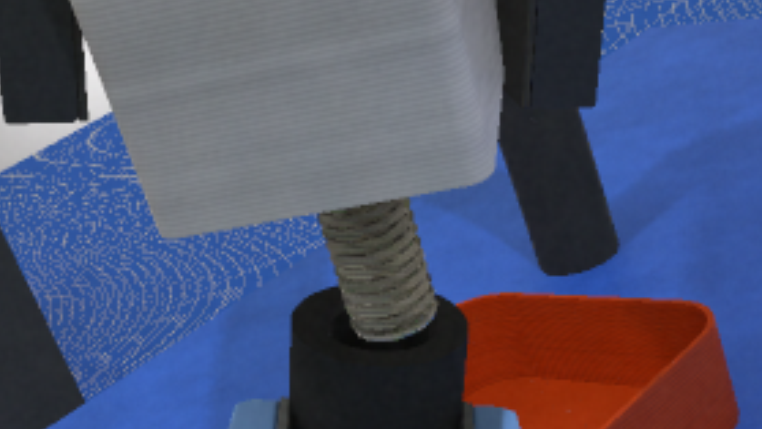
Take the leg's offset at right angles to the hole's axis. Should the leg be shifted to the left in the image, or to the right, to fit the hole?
It should be shifted to the left.

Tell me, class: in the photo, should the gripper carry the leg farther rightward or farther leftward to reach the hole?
It should carry it farther leftward.

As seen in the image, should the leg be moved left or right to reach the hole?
Left

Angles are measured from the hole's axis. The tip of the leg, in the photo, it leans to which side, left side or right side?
right

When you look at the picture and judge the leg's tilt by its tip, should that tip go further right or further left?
The tip should go further left.

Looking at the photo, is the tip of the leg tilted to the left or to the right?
To the right.

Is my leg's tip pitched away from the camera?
Yes.

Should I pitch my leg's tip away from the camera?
No.

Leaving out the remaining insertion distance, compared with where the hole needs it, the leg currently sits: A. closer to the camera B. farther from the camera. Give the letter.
A

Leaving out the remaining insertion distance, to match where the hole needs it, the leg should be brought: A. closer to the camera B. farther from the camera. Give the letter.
B
